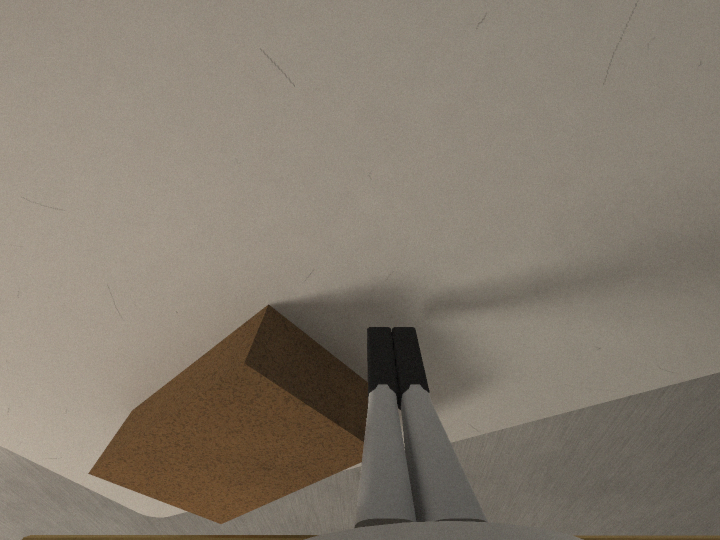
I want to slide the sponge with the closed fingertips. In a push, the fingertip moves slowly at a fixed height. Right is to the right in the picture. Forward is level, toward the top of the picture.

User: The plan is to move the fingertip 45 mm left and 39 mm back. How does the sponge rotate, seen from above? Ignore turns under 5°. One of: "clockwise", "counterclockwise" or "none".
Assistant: none

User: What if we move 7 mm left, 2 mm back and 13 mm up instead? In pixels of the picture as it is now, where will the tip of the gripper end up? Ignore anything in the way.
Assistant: (368, 373)

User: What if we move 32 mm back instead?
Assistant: (386, 399)

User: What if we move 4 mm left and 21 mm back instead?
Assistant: (376, 379)
